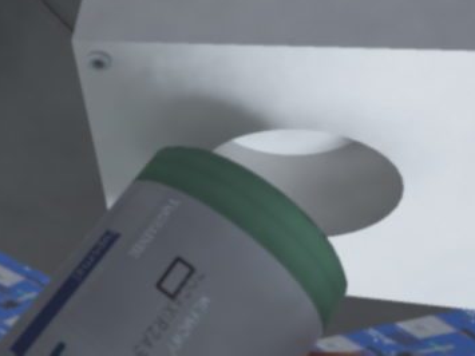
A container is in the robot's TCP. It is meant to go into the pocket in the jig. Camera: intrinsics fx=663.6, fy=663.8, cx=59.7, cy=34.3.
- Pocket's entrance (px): [294, 189]
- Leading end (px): [246, 218]
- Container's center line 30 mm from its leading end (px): [166, 329]
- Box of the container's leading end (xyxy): [164, 146, 342, 289]
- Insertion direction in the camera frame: [0.19, -0.71, 0.68]
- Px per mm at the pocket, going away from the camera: 2.2
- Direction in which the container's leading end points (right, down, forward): [0.65, -0.64, 0.40]
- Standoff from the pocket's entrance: 18 mm
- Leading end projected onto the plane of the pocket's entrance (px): [246, 151]
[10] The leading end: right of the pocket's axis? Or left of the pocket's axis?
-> Left
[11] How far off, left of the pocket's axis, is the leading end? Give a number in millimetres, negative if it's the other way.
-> +11
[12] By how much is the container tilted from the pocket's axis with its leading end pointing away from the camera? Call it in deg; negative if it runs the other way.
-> -2
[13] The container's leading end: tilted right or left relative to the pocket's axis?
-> Right
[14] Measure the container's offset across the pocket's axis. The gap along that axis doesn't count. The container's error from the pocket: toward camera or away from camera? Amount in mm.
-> Toward camera, 16 mm.
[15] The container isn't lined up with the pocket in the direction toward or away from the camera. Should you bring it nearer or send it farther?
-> Farther
